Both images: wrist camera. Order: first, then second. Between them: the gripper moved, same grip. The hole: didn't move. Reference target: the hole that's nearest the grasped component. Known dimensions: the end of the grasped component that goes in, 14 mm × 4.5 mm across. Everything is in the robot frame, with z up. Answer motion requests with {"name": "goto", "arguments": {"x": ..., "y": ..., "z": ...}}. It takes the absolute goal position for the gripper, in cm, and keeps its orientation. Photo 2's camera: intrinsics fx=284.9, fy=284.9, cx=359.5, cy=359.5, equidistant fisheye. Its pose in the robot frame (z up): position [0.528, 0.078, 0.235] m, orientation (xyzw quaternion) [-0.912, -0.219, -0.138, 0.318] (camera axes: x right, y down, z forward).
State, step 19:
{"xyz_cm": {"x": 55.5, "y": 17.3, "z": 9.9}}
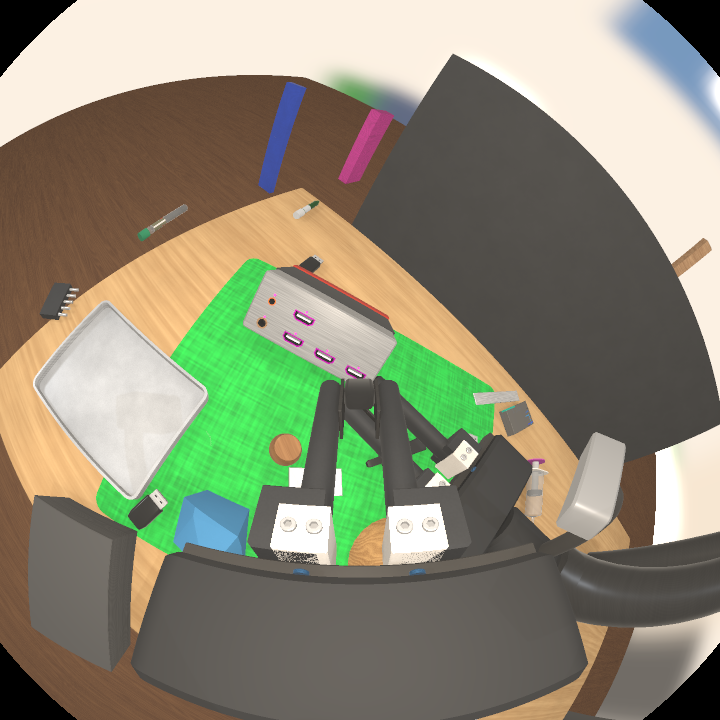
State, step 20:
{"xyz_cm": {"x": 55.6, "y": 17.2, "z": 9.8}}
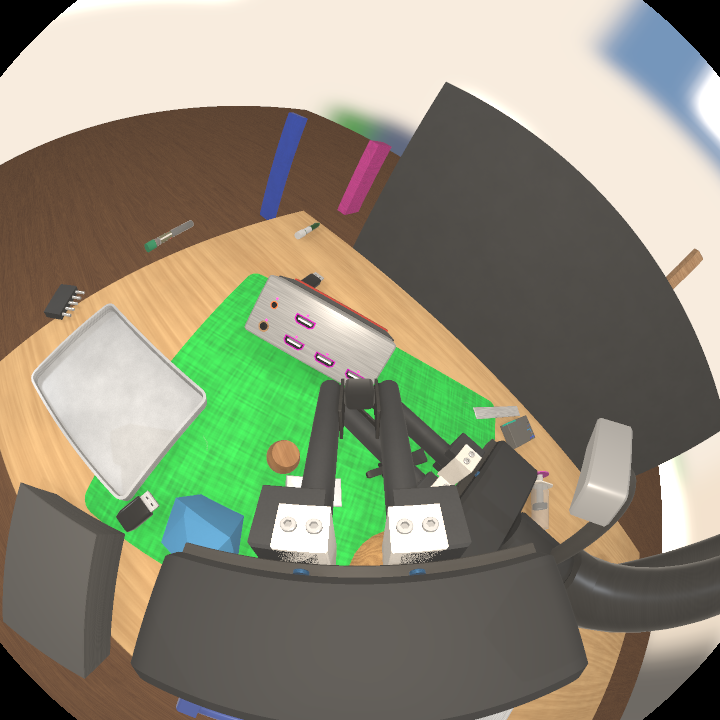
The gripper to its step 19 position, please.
{"name": "goto", "arguments": {"x": 55.5, "y": 17.3, "z": 9.9}}
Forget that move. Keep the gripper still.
{"name": "goto", "arguments": {"x": 55.6, "y": 17.2, "z": 9.8}}
